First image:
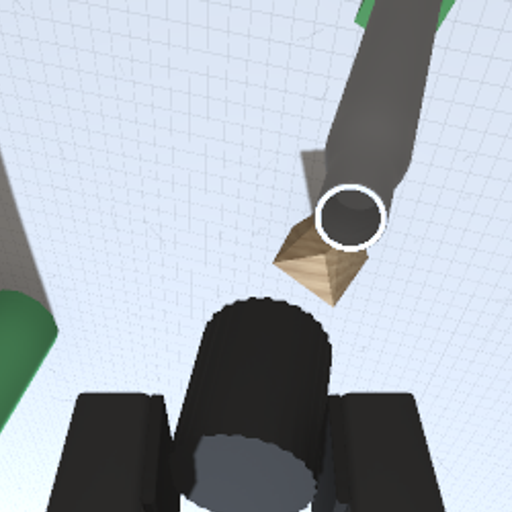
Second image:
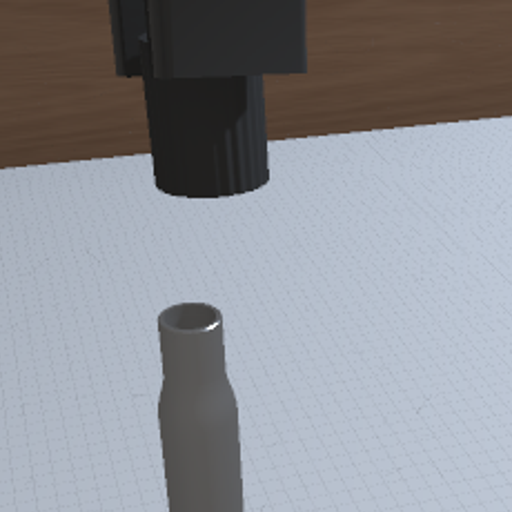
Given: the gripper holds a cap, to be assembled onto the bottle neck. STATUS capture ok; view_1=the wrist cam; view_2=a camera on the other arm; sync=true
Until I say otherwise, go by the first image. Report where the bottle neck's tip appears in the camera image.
(350, 219)

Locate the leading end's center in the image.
(266, 350)

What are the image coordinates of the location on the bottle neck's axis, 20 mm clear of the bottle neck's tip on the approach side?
(330, 291)

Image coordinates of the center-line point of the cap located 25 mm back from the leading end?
(240, 481)

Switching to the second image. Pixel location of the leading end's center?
(212, 181)

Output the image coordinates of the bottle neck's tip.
(189, 316)

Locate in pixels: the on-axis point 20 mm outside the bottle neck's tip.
(181, 224)

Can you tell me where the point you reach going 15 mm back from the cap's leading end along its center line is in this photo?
(204, 96)

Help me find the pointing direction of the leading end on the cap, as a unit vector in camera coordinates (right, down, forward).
[0.03, 0.86, 0.50]

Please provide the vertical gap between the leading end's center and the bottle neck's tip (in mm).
30.7 mm

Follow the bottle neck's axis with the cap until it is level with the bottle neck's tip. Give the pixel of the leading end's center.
(222, 329)

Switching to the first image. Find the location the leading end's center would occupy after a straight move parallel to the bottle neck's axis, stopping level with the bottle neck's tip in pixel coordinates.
(304, 235)

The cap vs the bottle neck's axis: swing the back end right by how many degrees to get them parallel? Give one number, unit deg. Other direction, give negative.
-5

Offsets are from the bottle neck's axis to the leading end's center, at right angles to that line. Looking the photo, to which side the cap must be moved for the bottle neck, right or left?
Right

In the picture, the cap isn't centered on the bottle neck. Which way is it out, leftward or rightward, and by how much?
Leftward, 7.0 mm

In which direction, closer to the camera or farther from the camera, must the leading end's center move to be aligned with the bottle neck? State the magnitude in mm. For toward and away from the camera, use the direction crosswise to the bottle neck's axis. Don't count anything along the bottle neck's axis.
Closer, 5.7 mm

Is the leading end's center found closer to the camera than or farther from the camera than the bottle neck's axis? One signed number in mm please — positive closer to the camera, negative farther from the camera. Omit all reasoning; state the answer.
-5.7
